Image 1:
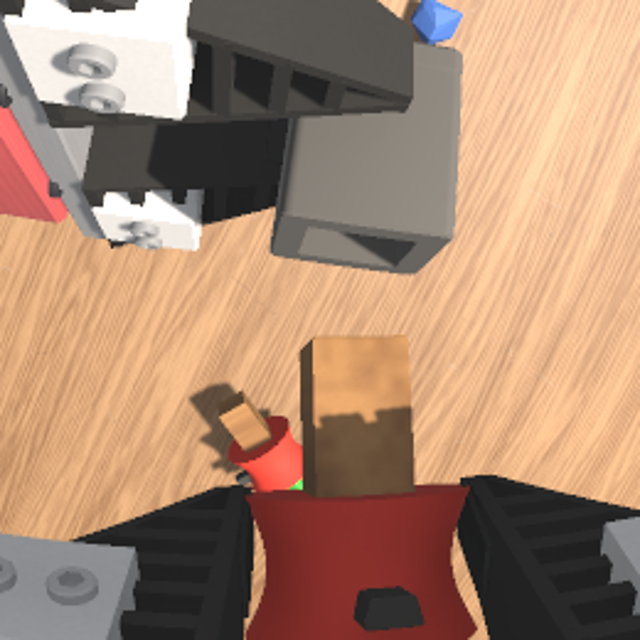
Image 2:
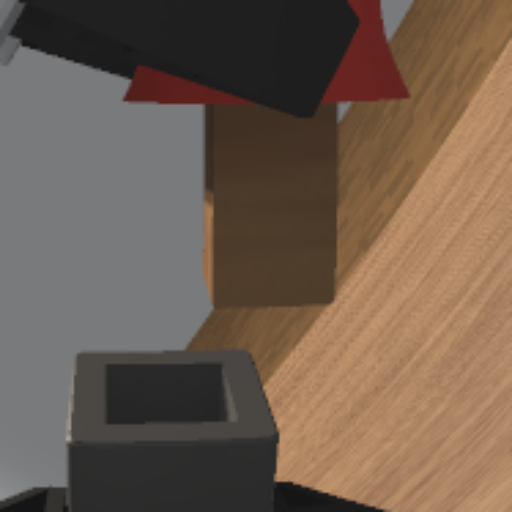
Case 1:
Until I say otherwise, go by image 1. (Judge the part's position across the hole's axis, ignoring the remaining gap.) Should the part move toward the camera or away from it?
toward
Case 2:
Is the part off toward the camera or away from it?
away
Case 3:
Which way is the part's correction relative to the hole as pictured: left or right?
Left
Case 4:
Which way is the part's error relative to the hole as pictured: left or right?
Right
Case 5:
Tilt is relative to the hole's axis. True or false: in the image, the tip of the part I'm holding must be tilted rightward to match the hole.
True
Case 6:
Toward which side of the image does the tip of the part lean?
Left
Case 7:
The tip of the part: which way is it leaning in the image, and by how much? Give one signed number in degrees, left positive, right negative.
8°
